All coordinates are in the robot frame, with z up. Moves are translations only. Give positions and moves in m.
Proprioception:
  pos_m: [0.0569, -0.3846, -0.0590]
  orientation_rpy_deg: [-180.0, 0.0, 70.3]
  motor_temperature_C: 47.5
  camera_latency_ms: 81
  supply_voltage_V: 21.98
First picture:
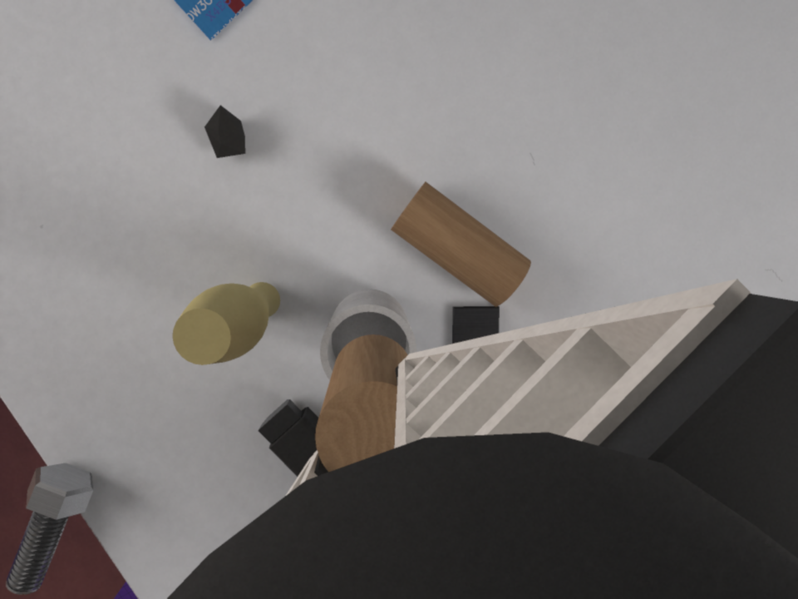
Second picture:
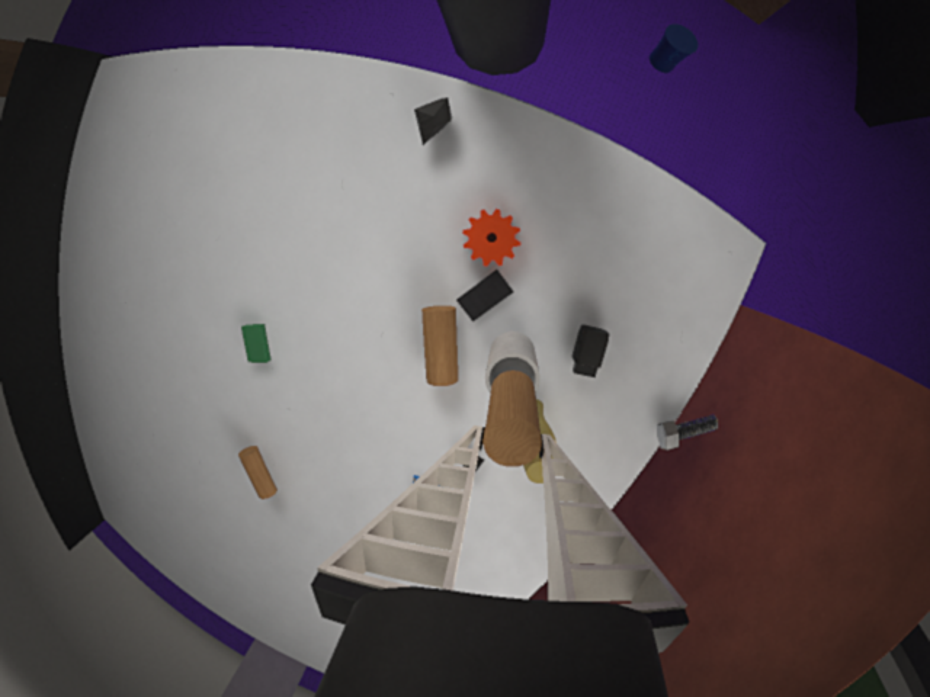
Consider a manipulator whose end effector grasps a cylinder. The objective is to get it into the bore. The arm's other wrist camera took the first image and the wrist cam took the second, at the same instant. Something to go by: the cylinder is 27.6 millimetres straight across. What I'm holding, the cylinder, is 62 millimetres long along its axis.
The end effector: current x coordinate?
0.0569
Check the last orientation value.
[-180.0, 0.0, 70.3]
